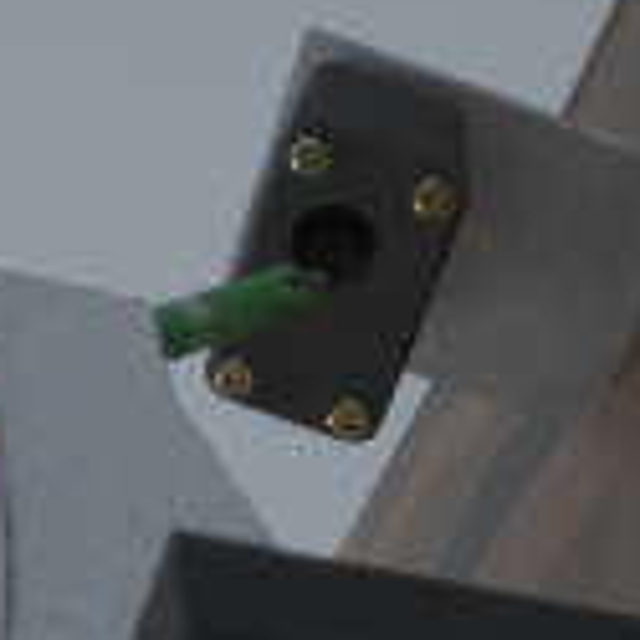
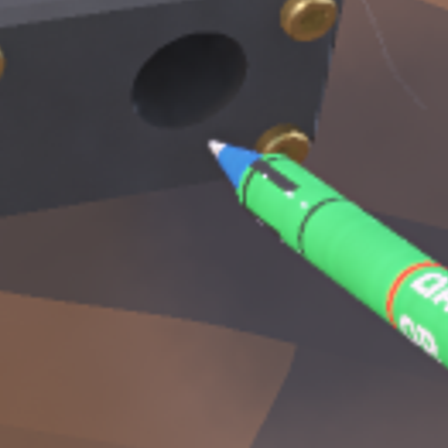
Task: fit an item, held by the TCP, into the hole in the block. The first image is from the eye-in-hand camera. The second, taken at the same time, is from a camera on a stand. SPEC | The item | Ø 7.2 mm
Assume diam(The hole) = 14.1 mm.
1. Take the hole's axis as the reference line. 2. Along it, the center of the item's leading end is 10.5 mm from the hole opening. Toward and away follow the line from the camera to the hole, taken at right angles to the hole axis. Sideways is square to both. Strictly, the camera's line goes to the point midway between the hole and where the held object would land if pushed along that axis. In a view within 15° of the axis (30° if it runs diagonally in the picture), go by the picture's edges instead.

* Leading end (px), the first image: (325, 277)
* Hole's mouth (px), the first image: (333, 247)
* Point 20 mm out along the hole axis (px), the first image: (323, 289)
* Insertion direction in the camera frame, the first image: [0.25, -0.43, 0.87]
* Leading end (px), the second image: (212, 144)
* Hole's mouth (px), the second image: (189, 80)
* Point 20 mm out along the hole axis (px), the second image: (260, 199)
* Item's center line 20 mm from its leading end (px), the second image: (303, 211)
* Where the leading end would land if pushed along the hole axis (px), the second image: (176, 83)
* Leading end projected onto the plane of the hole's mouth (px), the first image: (331, 256)
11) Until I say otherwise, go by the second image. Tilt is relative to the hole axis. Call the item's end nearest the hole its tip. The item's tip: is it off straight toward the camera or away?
Away, by 16.2°.
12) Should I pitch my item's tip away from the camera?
No.
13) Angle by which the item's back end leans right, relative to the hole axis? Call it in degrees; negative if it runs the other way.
13.0
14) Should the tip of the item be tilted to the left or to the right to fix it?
The tip should be tilted to the right.
